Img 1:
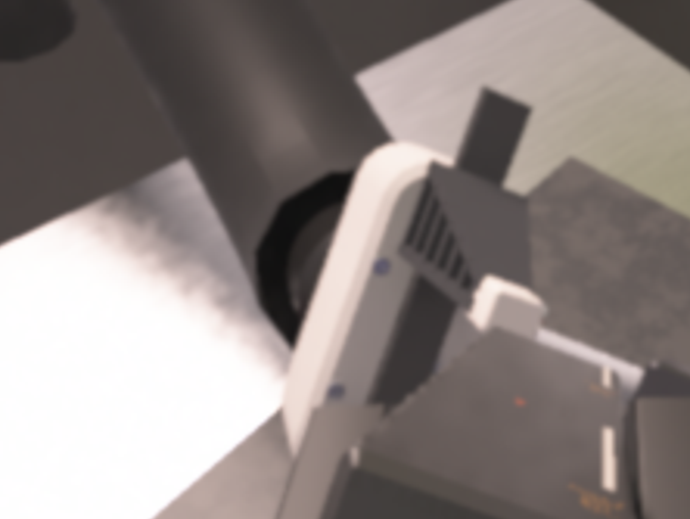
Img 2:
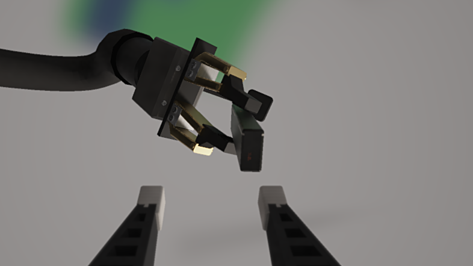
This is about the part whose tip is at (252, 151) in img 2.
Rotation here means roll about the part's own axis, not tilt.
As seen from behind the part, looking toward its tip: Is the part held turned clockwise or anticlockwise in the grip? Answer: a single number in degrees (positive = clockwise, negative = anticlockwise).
22
